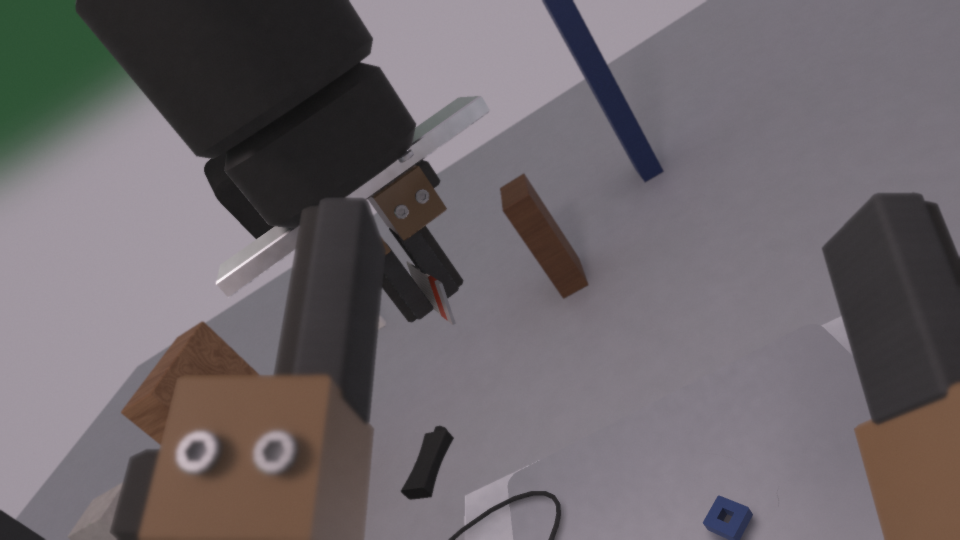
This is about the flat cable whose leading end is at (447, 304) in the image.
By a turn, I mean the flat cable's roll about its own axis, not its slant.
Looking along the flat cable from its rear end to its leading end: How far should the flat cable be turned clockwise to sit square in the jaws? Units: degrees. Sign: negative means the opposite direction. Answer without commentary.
15
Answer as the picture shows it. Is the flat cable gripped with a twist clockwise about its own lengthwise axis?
Yes
